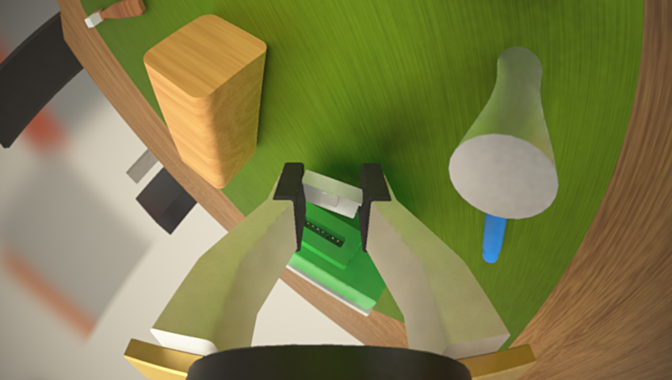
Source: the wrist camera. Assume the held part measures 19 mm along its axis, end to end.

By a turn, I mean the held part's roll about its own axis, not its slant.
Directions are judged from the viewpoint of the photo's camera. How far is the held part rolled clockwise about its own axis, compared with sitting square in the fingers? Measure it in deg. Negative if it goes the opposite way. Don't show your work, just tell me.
20
